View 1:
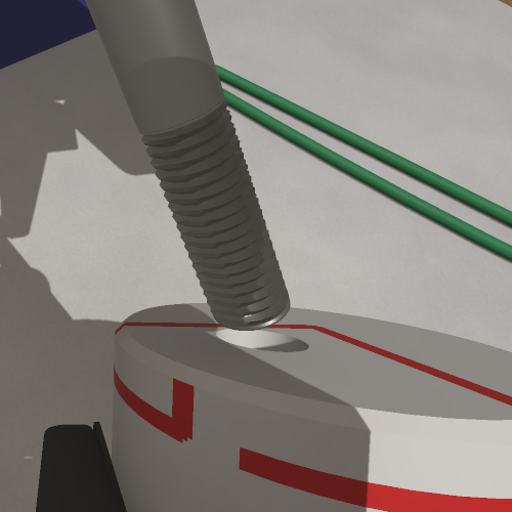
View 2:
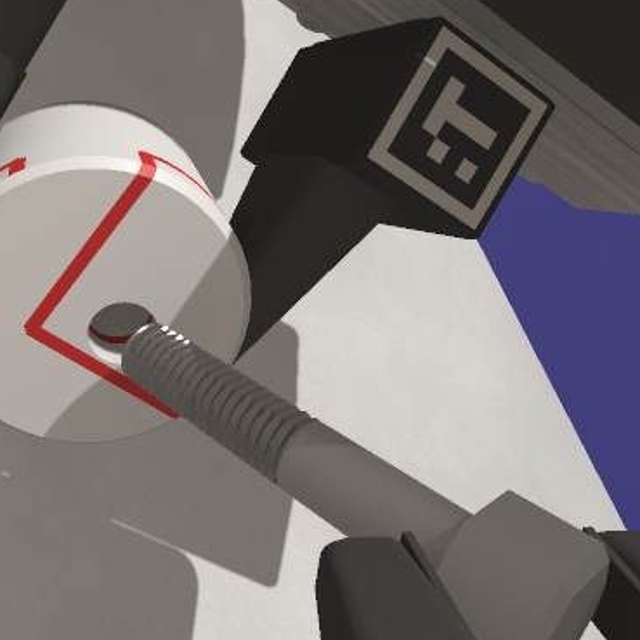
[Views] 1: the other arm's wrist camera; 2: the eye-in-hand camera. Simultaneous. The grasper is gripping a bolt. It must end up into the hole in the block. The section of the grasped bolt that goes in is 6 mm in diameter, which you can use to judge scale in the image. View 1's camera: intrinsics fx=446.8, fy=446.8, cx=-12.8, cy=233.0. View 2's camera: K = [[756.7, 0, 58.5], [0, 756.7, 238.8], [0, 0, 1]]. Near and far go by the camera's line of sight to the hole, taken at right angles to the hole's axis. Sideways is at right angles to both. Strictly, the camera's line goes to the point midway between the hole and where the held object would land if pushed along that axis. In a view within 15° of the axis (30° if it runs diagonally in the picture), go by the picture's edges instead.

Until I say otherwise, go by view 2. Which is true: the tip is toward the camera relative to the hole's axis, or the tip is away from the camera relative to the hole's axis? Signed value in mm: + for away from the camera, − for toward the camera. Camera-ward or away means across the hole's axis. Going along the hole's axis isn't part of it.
0.5

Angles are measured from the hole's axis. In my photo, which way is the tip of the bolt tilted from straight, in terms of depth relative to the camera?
Toward the camera

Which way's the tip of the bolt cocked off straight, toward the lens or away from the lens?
Toward

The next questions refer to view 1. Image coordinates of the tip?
(249,307)

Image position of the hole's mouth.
(260,339)

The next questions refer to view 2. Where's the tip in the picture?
(144,350)

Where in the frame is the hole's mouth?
(122,333)

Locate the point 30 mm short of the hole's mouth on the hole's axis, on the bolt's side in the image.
(171,592)

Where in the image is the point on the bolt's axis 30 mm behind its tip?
(463,562)

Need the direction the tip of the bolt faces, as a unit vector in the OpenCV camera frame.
[-0.58, -0.33, 0.75]

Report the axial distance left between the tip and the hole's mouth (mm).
2.9 mm

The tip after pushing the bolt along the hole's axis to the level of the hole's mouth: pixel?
(140,334)

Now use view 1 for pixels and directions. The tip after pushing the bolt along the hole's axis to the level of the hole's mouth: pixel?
(248,342)

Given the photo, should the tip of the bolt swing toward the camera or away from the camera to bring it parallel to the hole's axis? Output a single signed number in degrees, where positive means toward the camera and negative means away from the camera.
31

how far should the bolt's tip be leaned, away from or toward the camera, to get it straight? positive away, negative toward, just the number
-31°

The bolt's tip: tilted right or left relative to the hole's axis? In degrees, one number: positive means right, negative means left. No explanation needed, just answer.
15

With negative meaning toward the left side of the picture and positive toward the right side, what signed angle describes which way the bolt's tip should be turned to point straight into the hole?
-15°
